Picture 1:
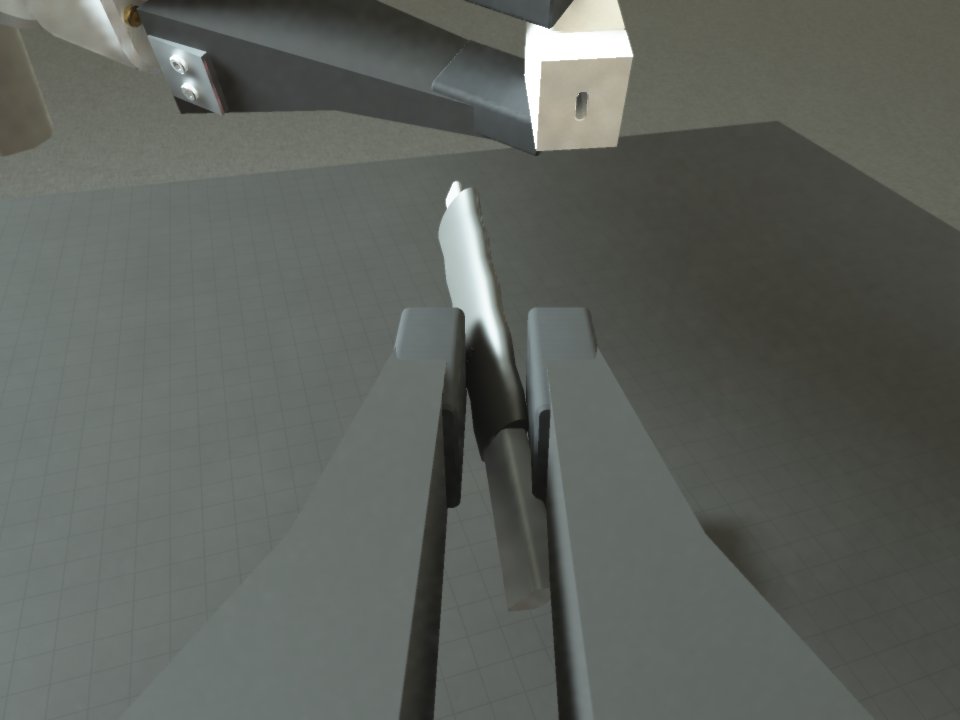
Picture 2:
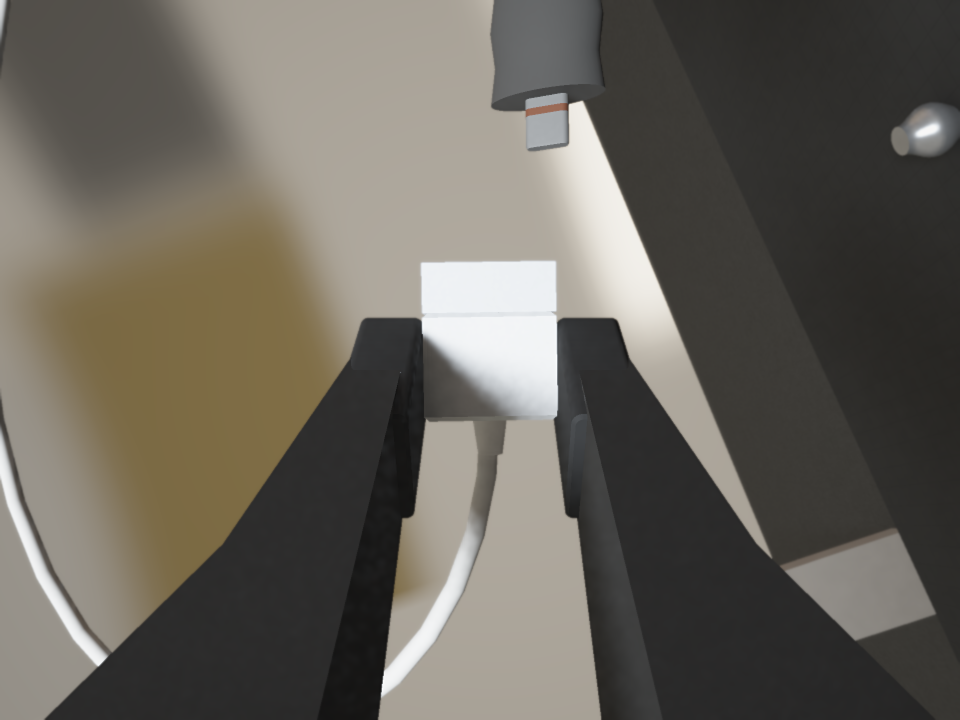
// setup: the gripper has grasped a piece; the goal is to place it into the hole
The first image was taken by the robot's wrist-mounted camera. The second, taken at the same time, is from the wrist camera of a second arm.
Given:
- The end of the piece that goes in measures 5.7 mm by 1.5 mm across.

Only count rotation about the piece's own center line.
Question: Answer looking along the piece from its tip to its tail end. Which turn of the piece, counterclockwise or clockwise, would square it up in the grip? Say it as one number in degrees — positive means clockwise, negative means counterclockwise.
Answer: +22
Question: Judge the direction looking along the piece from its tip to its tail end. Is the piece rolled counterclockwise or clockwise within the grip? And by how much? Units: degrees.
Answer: Counterclockwise, 22 degrees
